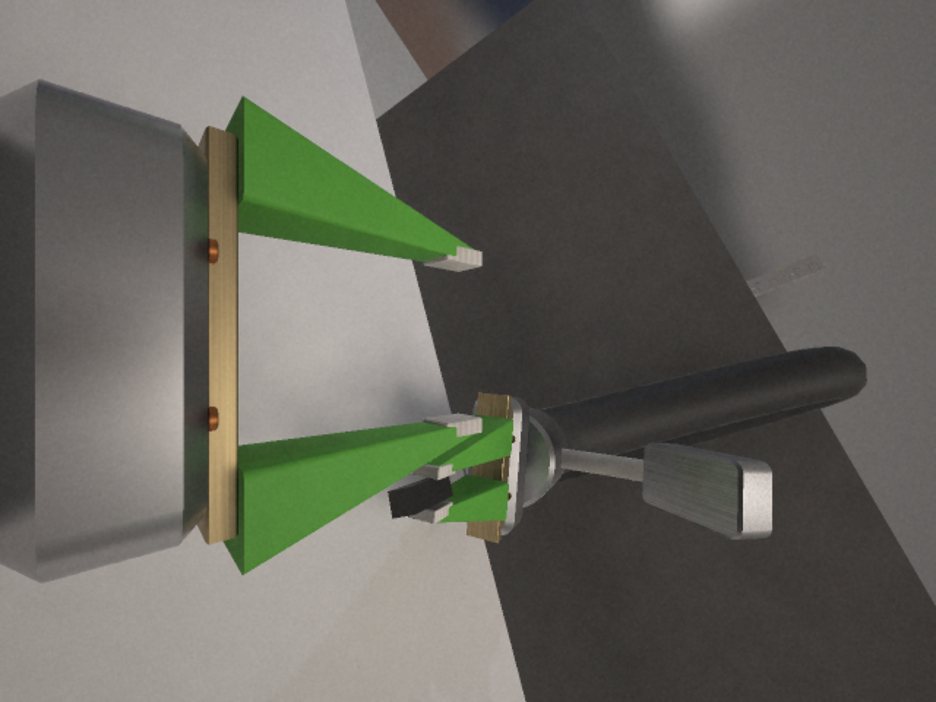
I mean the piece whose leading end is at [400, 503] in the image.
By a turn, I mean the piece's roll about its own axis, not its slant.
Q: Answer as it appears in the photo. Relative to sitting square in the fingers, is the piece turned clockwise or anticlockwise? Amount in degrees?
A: anticlockwise, 20°
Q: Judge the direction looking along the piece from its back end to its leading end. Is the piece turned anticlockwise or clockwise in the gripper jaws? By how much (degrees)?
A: clockwise, 20°
